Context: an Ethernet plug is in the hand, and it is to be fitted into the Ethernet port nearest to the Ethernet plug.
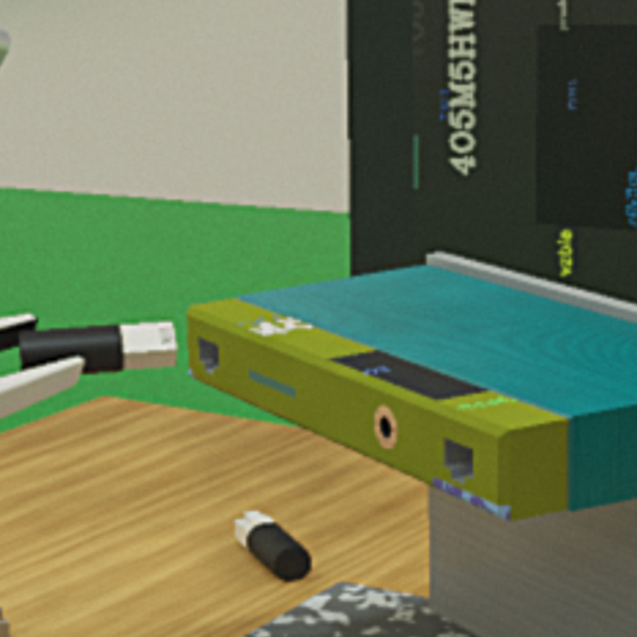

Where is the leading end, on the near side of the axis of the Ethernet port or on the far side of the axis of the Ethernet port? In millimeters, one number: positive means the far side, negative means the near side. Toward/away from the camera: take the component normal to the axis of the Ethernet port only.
+0.4
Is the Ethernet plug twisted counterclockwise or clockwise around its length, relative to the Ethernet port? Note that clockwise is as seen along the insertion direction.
Clockwise
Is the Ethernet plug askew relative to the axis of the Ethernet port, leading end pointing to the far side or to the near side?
Near side
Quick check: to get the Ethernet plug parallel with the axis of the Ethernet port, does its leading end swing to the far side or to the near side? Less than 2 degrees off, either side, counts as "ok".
Far side
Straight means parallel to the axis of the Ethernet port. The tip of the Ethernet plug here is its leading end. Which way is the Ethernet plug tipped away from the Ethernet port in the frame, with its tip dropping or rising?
dropping
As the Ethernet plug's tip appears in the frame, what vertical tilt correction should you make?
Tip tilted up
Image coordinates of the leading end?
(174, 344)
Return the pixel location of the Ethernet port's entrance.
(208, 352)
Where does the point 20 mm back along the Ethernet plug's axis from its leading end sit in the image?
(104, 349)
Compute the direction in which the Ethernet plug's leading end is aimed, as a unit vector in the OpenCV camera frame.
[1.00, -0.07, -0.04]
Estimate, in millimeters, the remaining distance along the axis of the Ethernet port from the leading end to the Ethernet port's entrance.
10.1 mm
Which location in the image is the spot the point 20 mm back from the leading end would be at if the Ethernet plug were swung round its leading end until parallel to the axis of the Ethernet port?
(110, 354)
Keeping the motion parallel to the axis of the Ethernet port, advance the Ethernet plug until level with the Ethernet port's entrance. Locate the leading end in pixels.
(205, 338)
